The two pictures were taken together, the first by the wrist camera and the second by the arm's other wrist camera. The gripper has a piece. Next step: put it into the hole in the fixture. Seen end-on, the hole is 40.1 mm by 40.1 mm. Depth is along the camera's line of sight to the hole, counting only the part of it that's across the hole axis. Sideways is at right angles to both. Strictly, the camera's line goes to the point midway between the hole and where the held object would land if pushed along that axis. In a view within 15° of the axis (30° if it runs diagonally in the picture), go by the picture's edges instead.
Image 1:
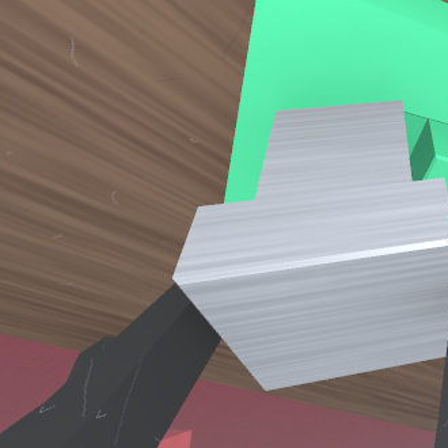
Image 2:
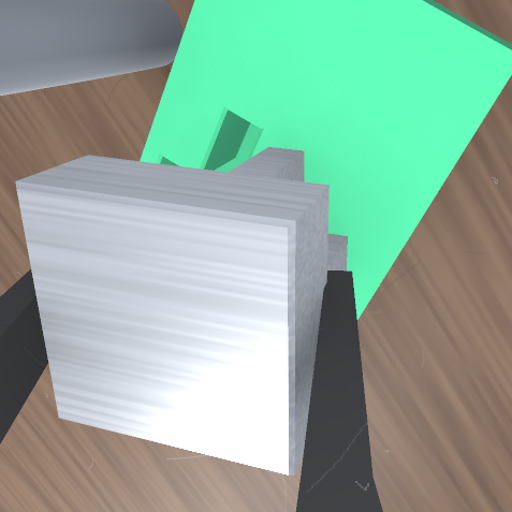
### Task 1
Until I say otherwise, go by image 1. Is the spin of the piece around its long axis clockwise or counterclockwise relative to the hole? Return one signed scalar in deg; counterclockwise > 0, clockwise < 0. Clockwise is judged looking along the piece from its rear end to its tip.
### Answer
25
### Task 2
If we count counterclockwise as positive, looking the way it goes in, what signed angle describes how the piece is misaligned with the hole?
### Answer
25°
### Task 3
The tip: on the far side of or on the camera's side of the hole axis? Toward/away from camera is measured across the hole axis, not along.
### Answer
camera's side
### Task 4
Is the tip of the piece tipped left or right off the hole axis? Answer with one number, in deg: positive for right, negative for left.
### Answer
0
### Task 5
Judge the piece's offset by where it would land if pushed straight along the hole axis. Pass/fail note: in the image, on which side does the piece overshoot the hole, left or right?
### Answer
Left
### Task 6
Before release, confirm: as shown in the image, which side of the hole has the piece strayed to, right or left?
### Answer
Left
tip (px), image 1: (351, 151)
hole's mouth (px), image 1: (416, 163)
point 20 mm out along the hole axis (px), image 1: (421, 201)
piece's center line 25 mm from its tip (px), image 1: (350, 202)
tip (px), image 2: (286, 210)
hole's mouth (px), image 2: (220, 174)
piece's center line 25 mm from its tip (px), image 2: (252, 244)
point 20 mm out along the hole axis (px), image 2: (185, 195)
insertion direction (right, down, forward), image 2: [0.24, -0.32, 0.92]
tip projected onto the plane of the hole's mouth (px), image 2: (286, 210)
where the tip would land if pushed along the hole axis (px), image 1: (351, 151)
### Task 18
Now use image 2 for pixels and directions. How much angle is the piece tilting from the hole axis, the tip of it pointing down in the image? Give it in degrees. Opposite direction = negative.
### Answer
0
